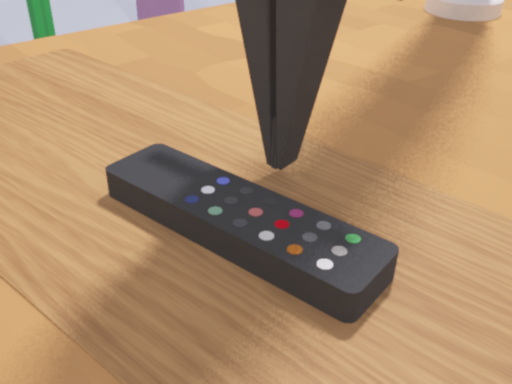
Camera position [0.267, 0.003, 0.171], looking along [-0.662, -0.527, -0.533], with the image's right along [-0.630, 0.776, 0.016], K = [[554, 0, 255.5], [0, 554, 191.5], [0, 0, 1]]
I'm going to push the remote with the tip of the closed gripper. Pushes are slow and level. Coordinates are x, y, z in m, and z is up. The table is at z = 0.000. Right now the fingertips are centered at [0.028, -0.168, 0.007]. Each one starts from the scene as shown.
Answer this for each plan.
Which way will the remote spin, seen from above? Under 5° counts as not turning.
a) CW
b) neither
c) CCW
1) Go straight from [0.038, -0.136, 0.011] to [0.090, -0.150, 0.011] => b
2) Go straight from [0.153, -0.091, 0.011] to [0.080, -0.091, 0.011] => c
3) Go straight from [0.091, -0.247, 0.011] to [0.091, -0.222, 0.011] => b
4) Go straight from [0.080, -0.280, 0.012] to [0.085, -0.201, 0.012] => b
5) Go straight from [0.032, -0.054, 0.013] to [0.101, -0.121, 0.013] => a
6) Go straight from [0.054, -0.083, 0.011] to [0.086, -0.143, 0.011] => a
